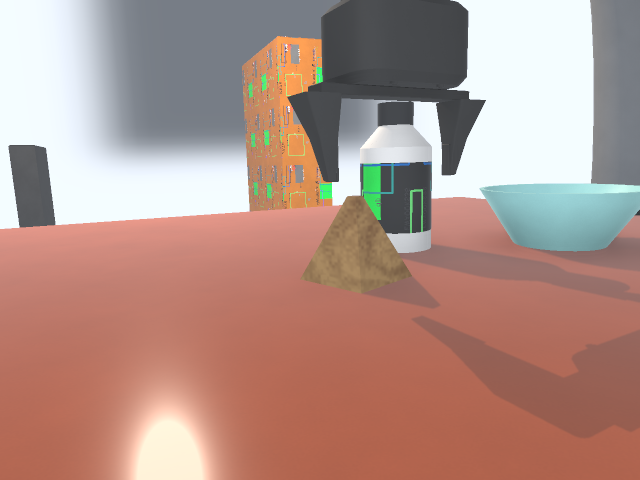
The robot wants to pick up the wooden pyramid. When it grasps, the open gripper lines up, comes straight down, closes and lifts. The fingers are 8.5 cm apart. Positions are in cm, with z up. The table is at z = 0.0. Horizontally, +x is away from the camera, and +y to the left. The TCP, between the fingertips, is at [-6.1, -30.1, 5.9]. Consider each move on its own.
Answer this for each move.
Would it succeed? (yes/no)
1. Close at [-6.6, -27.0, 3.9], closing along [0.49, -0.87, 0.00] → no
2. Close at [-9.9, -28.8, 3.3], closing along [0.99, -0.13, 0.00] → no
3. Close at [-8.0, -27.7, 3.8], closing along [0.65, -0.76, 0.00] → yes
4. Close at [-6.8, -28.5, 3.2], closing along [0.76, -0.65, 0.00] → yes
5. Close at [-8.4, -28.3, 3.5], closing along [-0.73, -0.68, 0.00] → yes
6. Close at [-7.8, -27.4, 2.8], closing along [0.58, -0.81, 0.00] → yes
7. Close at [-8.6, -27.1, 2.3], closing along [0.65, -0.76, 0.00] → yes
